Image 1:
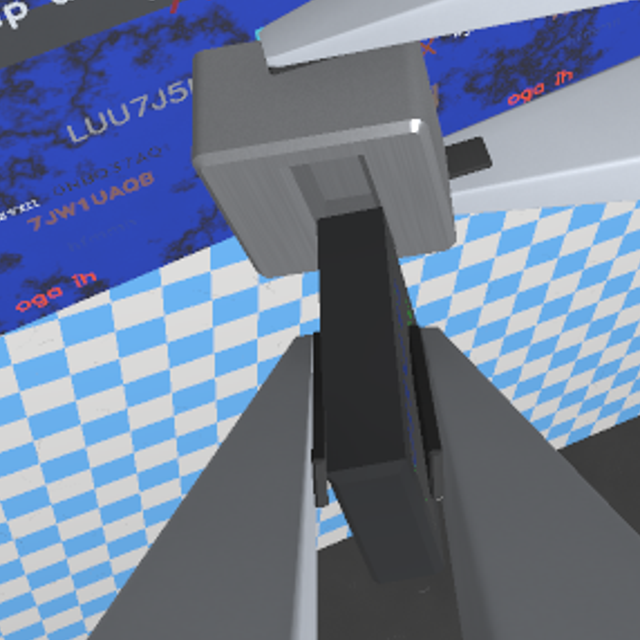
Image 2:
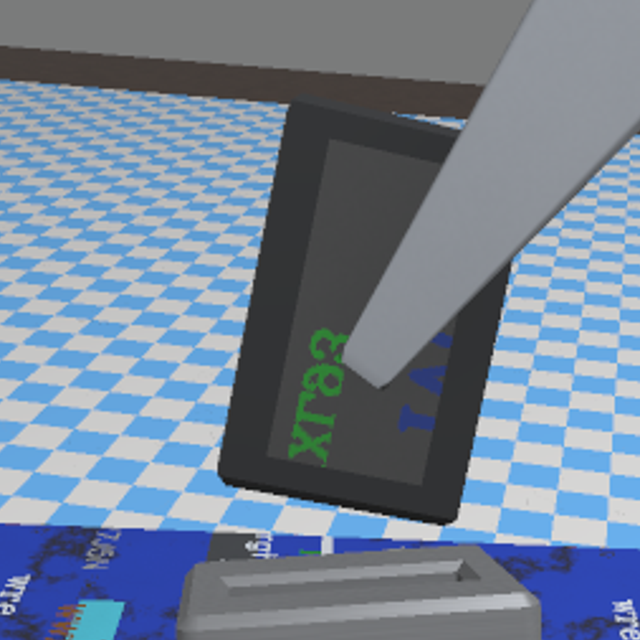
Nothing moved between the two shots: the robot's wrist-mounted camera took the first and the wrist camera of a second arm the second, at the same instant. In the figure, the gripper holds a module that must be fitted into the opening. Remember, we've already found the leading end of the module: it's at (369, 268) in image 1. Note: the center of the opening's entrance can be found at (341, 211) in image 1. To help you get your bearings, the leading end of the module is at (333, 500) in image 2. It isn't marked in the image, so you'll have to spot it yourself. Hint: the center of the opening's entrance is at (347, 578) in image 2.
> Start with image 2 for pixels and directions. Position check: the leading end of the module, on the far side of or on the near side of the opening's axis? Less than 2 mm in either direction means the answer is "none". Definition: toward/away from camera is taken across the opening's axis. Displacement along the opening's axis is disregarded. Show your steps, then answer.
Image 2: tip at (333, 500), opening at (347, 578)
Image 1: tip at (369, 268), opening at (341, 211)
Let g be the gap along the axis, d the offset away from image 2's camera, and s the offset to the right in image 2
s ≈ -1.4 mm
In image 2 it looks 10.5 mm out along the axis: 0.98 g + 0.19 d = 10.5
In image 1 it looks 4.2 mm across the axis (right is positive): -1.0 d - 0.09 s = 4.2
Solving: g = 11.5 mm, d = -4.1 mm
Final answer: near side
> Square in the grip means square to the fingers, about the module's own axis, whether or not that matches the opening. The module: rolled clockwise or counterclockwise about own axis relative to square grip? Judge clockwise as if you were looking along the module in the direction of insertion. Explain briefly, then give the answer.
Across its tip, its midline runs from (225, 480) to (438, 520)
Square in the fingers, that would run from (227, 478) to (439, 523)
So it's rolled about 10° counterclockwise
Final answer: counterclockwise
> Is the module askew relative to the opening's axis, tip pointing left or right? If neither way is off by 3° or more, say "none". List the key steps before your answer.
Tip at (333, 500)
50 mm back along its center line: (408, 134)
If it were straight, that would be at (314, 126)
The difference has a component of 93.7 px right
At about 7.52 px/mm, that's 93.7 / 7.52 = 12.5 mm
Its rear end leans asin(12.5 / 50) = 14° that way, so its tip points left
Final answer: left
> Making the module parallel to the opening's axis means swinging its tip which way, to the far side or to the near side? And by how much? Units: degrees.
1° to the near side
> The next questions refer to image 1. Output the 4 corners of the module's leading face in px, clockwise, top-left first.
(325, 217), (376, 207), (408, 315), (362, 323)
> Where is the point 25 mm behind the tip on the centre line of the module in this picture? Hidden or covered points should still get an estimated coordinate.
(377, 383)
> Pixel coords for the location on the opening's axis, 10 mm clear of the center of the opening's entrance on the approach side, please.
(345, 259)
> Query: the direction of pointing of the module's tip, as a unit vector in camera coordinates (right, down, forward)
[-0.08, -0.67, 0.74]
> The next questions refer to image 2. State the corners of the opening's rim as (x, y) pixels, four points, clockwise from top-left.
(228, 578), (455, 562), (470, 578), (228, 595)
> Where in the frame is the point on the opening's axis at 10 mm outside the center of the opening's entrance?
(343, 507)
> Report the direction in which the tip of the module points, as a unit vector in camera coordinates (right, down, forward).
[-0.20, 0.97, 0.10]
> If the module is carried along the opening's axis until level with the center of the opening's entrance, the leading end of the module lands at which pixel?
(337, 584)
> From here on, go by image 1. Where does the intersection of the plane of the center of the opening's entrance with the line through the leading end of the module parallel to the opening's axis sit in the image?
(364, 212)
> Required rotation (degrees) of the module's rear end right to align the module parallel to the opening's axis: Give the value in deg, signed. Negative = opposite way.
0
